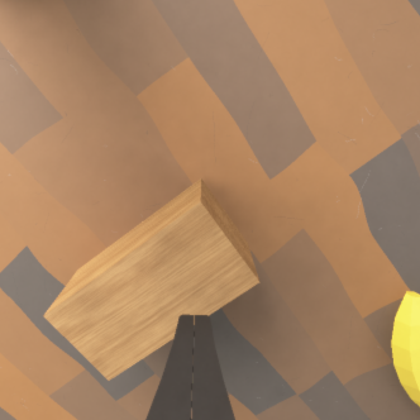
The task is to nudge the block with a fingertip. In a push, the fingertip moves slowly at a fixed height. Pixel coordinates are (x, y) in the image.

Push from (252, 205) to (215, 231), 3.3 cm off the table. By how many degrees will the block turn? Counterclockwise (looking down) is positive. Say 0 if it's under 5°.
0
